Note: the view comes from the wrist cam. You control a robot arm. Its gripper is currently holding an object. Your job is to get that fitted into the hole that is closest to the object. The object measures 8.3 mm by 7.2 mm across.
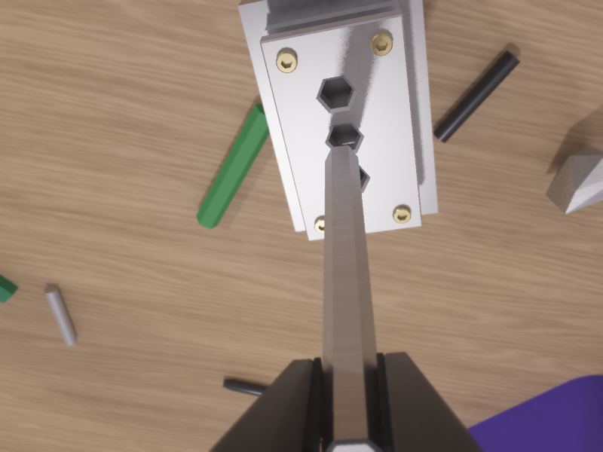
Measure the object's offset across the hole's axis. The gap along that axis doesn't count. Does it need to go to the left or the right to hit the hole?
right
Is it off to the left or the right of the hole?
left
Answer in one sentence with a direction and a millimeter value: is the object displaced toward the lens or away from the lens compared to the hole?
It is displaced 1.3 mm away from the lens.
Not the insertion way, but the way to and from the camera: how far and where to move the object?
1.3 mm closer to the camera
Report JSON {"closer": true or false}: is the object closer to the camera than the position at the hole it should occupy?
{"closer": false}
